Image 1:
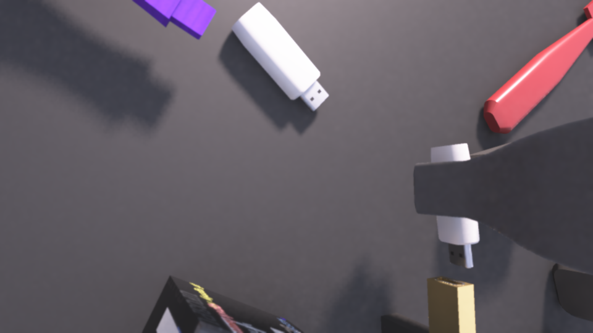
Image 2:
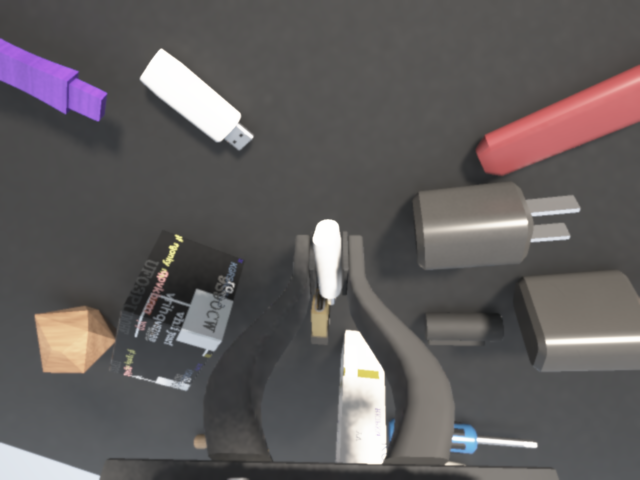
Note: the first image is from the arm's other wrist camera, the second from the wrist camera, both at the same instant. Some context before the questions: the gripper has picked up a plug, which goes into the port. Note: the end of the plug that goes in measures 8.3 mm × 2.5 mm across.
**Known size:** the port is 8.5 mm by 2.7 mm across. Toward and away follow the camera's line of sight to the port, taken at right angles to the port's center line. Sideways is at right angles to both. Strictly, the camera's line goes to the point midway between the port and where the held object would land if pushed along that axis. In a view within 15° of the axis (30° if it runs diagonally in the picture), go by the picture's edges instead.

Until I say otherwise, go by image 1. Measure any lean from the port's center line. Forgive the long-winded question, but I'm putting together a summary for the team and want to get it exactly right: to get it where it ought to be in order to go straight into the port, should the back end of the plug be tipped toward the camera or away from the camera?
Away
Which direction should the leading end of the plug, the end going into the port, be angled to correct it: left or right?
left
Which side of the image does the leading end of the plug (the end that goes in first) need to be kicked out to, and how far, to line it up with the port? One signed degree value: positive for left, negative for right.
3°
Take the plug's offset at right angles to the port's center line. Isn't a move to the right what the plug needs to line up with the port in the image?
No
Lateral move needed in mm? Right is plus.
-3 mm
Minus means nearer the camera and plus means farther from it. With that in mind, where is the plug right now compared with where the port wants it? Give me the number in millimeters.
+4 mm
